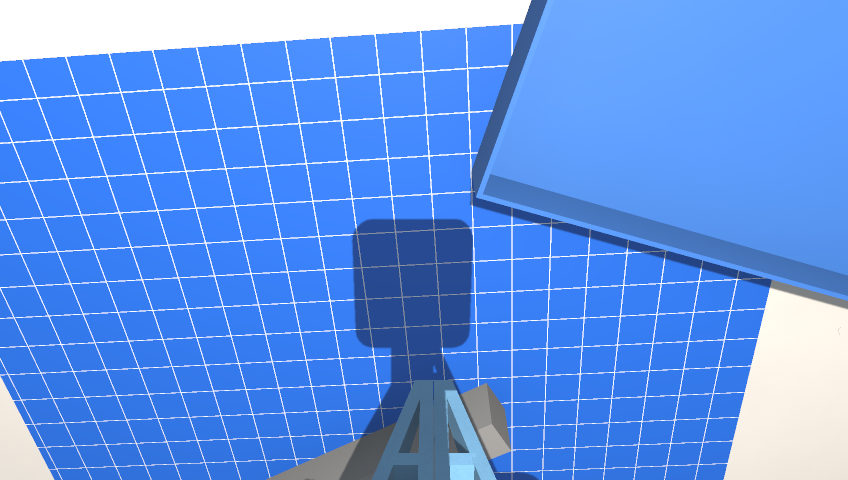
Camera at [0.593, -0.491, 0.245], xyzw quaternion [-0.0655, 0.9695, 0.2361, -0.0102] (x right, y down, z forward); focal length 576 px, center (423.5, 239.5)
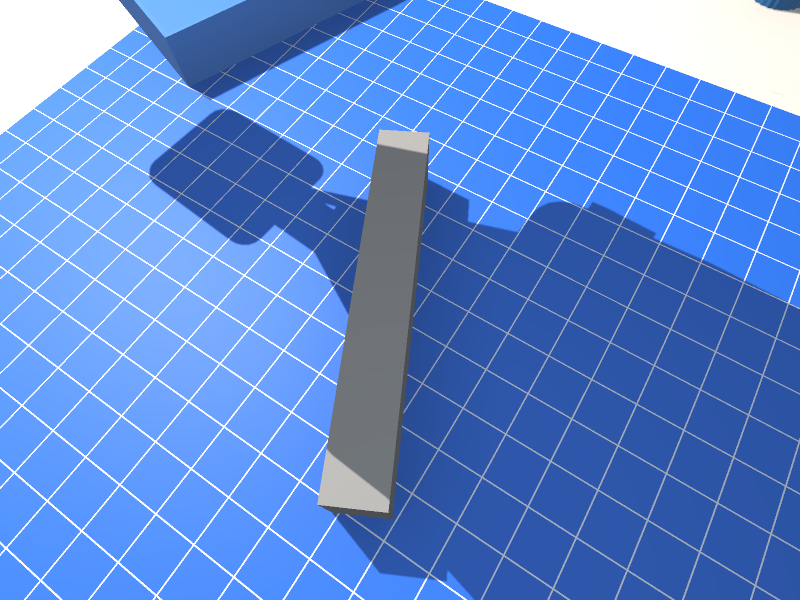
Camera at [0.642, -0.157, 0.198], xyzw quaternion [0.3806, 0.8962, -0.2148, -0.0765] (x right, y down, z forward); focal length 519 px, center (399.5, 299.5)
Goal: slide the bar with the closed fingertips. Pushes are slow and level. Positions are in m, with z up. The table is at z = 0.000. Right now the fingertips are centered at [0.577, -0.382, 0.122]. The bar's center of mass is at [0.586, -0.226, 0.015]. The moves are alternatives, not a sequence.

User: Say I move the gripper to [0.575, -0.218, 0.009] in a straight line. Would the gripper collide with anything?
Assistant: Yes.

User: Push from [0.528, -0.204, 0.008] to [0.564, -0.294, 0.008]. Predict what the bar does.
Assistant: It slides, and turns counterclockwise by about 35° (seen from above).

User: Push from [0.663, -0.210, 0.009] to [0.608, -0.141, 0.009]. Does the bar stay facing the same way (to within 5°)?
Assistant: No.

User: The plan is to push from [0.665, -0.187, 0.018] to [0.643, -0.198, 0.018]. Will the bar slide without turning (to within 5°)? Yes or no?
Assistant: Yes

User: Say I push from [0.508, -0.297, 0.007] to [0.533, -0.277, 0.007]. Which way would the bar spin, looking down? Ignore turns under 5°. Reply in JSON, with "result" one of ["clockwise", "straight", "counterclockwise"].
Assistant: {"result": "straight"}

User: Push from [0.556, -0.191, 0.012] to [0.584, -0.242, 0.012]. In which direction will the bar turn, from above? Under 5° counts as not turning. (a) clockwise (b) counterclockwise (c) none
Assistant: b
